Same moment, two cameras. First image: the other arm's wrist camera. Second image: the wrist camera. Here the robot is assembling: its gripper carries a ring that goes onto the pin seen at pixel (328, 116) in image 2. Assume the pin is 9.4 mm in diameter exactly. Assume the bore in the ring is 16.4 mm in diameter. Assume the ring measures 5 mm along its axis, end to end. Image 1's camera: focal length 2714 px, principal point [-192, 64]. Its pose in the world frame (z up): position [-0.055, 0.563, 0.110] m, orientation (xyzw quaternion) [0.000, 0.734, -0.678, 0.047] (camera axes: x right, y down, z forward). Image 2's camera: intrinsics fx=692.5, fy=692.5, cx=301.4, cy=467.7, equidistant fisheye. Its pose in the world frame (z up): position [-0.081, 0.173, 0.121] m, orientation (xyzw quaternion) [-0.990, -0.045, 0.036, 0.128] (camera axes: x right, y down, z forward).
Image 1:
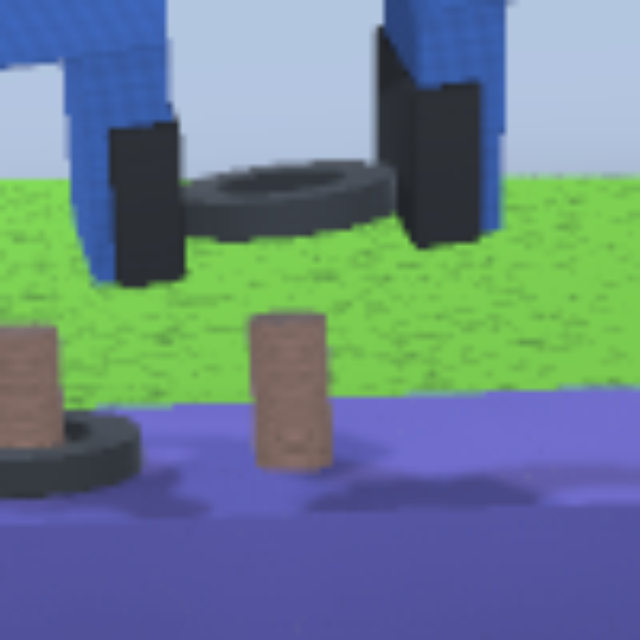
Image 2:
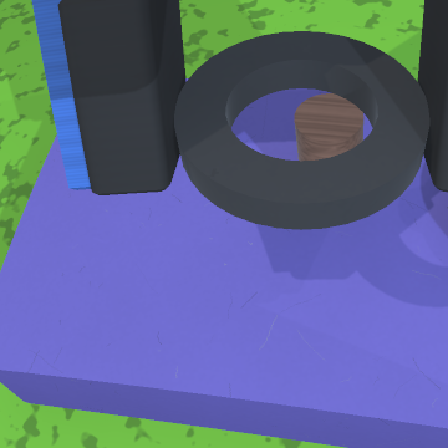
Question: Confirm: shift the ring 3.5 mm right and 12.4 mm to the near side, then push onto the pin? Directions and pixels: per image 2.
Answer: Not yet. That move goes the wrong way. Tilt the ring's upper end 3° left, pivoting on its leading end. Shift the ring 3.5 mm right and 12.4 mm to the far side. Then guide it straight on.
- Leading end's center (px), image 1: [284, 219]
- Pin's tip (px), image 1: [286, 317]
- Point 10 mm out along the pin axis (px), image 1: [281, 234]
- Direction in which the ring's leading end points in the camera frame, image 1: [0.13, 0.99, 0.10]
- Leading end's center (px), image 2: [301, 135]
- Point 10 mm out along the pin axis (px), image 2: [326, 63]
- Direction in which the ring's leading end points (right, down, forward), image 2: [0.00, 0.28, 0.96]
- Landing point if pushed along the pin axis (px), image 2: [306, 187]
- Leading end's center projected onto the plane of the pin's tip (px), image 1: [289, 298]
